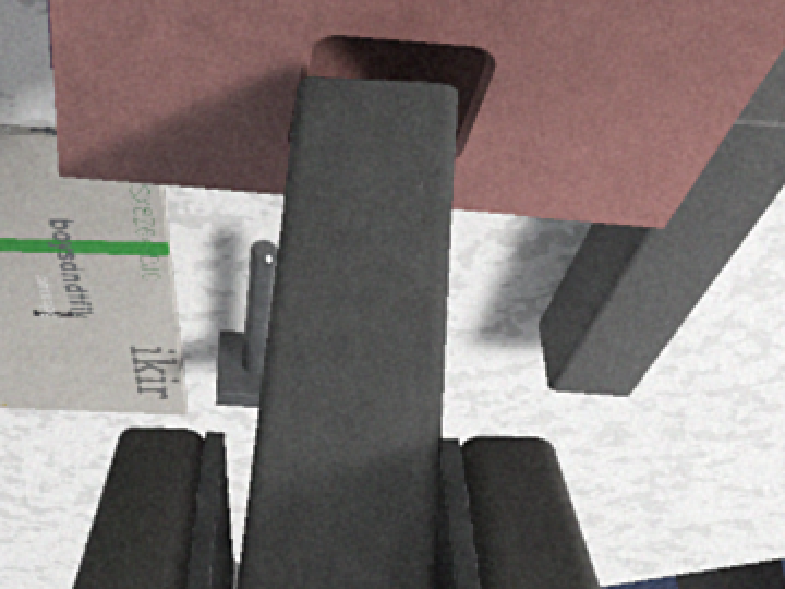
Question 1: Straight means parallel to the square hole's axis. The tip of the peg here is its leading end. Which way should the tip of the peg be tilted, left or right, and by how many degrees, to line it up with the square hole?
Left, 6 degrees
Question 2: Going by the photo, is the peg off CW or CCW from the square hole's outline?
It's off 9° CCW.
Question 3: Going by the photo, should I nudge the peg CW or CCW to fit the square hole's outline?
Nudge it 9° CW.
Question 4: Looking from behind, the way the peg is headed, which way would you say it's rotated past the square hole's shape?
Counterclockwise.
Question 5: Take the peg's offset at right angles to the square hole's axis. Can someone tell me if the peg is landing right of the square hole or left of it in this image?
It's landing left of it.
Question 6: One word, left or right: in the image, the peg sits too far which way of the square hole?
left
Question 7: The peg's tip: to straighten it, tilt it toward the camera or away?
Away, by 9°.
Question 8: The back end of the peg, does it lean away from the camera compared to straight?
Yes
